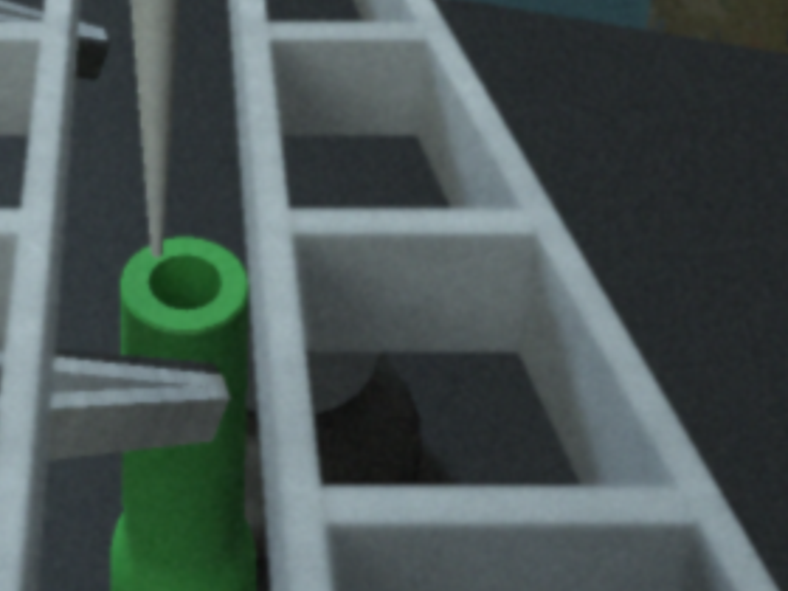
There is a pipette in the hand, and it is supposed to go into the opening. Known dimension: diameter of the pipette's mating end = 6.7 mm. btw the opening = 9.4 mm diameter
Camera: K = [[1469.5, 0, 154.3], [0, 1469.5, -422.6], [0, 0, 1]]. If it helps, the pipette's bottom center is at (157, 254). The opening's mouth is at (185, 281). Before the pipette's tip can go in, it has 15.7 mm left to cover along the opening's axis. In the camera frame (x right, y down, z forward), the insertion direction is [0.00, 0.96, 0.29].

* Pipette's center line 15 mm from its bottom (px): (156, 129)
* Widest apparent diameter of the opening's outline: 74 px
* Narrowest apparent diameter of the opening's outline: 55 px
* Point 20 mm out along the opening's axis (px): (185, 149)
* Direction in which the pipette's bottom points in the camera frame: [0.00, 1.00, 0.08]
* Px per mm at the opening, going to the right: 7.9
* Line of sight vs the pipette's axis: 60.5°
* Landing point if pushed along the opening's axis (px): (157, 362)
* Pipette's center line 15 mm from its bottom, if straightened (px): (157, 145)

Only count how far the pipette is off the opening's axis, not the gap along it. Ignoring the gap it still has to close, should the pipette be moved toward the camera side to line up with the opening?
No

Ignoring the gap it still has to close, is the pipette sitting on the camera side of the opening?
Yes

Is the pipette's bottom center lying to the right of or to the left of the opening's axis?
Left

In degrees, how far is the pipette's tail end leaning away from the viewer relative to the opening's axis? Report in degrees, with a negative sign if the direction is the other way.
12.4
